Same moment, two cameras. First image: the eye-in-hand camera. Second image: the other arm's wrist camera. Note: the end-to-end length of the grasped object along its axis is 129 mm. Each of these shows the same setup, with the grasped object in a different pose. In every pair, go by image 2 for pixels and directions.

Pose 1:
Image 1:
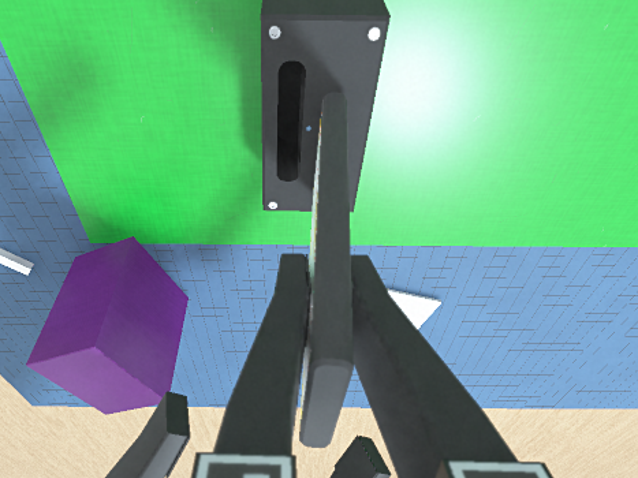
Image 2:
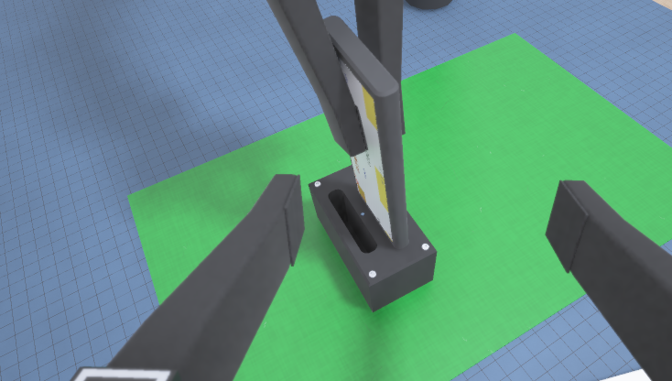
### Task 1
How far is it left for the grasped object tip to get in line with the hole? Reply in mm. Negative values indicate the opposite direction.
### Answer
20.6
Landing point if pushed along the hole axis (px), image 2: (382, 218)
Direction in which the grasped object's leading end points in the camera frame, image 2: [0.10, 0.50, 0.86]
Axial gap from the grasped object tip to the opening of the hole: 2.6 mm

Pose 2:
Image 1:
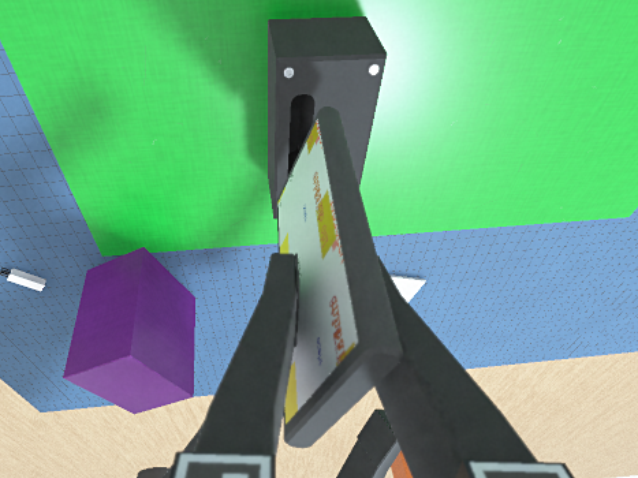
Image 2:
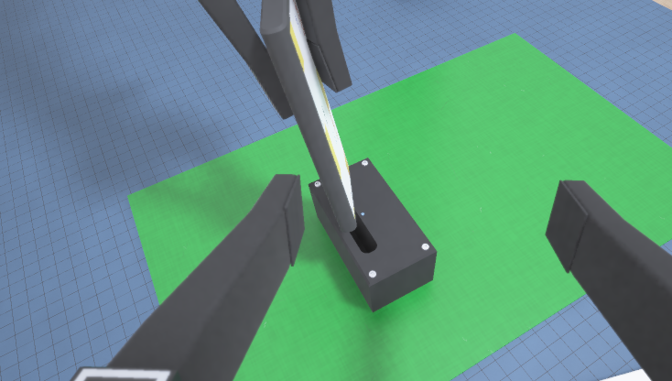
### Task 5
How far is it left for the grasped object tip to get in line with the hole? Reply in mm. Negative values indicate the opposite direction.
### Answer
-1.5
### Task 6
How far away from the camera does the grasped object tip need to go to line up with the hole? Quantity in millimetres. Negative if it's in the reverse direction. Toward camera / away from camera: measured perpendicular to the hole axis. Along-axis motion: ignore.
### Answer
-5.0
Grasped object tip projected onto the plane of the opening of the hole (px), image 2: (348, 214)
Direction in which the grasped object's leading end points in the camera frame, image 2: [0.17, 0.58, 0.79]
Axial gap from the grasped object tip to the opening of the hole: 18.1 mm
